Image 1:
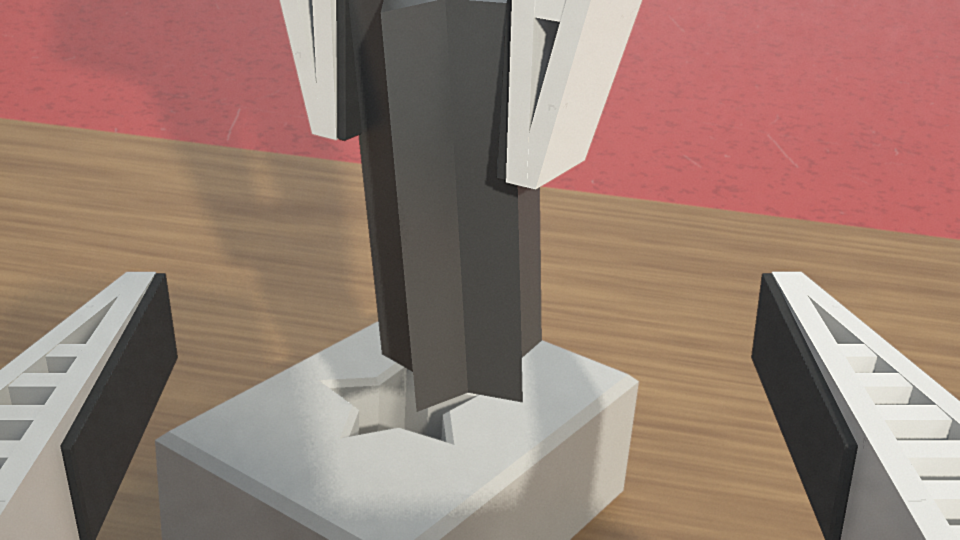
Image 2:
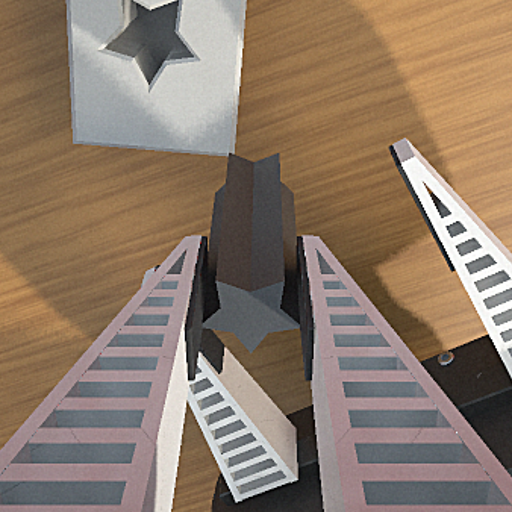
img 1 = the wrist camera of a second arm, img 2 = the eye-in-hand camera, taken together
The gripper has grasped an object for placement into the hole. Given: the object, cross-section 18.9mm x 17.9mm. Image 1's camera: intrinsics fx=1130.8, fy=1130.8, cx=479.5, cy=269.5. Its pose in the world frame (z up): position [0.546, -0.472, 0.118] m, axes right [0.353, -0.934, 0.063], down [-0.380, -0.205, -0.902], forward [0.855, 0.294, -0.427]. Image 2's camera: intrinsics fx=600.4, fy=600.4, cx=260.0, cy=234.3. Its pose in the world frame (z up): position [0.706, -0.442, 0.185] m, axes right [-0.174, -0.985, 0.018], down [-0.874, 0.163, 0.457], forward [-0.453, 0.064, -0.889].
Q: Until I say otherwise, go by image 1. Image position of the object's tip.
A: (464, 363)
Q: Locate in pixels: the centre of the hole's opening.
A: (402, 399)
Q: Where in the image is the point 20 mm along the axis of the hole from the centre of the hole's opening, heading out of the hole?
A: (406, 284)
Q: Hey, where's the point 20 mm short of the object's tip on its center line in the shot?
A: (455, 211)
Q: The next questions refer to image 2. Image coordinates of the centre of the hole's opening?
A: (149, 38)
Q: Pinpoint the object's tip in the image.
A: (254, 182)
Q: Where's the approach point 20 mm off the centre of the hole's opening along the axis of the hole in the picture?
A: (136, 52)
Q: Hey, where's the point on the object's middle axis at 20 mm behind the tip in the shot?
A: (252, 231)
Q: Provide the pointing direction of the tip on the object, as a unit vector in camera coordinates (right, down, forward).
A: [0.01, -0.59, 0.81]
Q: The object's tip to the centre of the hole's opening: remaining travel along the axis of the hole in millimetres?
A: 29 mm
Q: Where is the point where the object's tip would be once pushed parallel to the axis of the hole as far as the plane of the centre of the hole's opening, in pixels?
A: (253, 142)
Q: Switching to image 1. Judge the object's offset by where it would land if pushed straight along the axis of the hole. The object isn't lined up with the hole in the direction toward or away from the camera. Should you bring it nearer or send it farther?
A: Farther
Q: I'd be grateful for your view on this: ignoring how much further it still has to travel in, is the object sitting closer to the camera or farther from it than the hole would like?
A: closer
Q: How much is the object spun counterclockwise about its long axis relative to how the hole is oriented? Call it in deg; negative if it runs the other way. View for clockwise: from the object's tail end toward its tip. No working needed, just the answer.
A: 5
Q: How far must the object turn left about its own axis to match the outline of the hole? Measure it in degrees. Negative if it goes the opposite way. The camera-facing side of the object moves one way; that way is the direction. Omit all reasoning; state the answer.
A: 5
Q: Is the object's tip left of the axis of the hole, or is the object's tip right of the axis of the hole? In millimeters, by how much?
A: 8 mm right
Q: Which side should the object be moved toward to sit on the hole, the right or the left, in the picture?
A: left
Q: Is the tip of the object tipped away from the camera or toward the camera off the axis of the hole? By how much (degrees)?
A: 7° away
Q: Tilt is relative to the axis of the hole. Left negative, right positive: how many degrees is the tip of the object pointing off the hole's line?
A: 6°
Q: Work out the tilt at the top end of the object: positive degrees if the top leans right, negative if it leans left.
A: -6°
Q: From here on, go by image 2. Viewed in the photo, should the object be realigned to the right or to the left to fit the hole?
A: Left
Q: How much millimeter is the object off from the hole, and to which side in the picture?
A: 27 mm to the right
